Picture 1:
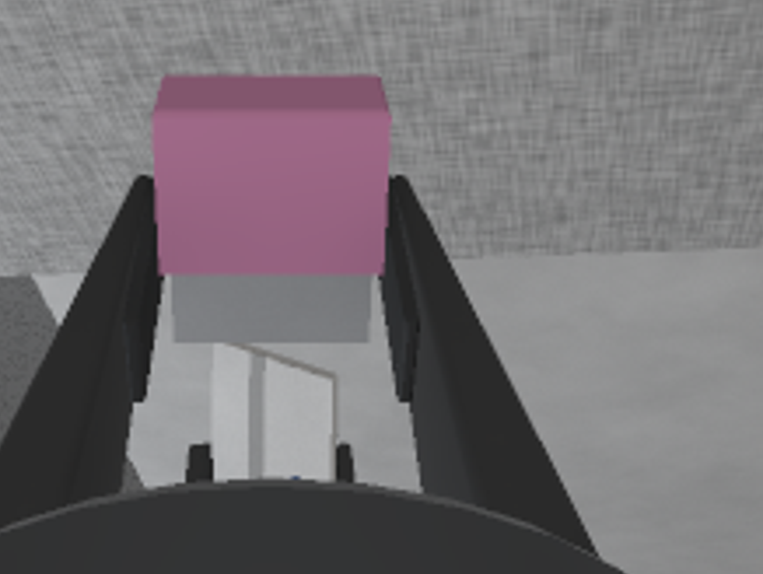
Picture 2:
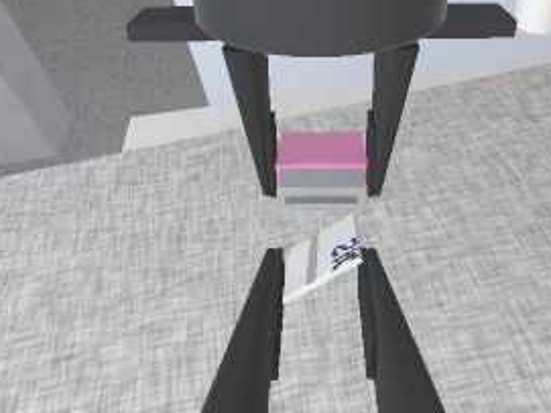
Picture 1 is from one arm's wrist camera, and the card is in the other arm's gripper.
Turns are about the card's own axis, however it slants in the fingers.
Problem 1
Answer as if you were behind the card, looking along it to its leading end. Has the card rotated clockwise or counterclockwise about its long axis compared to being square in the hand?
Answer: counterclockwise

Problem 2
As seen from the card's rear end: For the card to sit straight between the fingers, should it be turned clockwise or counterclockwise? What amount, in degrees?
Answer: 30° clockwise

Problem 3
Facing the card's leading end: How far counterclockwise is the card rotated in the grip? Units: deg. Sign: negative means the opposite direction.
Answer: -30

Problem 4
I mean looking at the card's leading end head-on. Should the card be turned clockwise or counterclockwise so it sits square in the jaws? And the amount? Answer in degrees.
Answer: 30° counterclockwise
